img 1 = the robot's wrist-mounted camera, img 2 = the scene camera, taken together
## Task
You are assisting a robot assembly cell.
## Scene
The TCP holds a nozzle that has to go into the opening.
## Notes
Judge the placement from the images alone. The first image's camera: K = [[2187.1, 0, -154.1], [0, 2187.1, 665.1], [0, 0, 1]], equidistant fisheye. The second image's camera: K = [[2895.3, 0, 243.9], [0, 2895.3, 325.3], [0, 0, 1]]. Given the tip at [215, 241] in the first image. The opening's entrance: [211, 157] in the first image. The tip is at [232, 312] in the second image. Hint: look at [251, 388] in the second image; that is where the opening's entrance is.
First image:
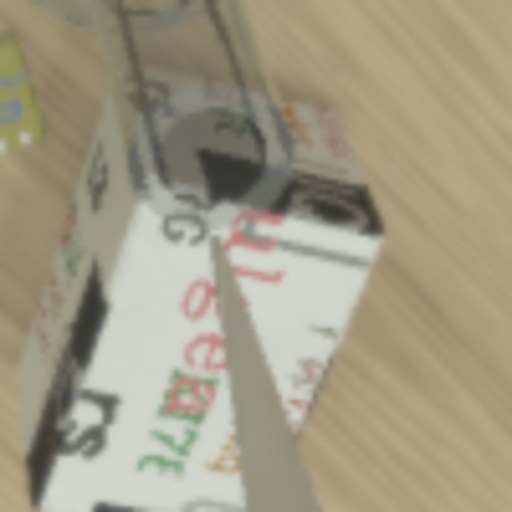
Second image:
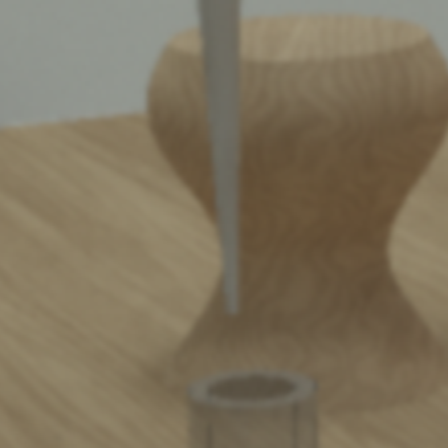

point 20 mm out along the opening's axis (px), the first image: [243, 268]
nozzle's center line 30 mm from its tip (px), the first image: [261, 424]
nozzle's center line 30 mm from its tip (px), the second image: [221, 60]
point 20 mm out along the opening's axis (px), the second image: [245, 225]
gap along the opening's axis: 10.2 mm
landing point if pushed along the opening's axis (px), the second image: [235, 394]
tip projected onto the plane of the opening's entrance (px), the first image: [200, 186]
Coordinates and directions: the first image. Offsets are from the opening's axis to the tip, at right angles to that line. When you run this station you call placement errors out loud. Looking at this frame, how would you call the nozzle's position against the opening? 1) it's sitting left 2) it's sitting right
1
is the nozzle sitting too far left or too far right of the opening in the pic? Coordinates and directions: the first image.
too far left
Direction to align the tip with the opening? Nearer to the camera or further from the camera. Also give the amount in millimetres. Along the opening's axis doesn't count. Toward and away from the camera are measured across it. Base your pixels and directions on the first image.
nearer, 2.7 mm
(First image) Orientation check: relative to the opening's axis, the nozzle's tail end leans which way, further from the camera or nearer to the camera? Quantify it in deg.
nearer, 2°
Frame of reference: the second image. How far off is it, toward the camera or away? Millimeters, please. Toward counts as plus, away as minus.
+2.5 mm
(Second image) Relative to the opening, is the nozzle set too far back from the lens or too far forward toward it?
Too far forward toward the lens, 2.5 mm.
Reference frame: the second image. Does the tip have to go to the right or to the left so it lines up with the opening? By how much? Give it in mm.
right, 2.0 mm
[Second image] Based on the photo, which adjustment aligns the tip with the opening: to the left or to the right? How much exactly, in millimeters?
right, 2.0 mm
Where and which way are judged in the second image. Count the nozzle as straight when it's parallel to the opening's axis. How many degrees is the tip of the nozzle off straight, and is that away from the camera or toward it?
2°, toward the camera
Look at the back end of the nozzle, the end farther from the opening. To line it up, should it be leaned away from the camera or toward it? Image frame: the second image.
Toward it
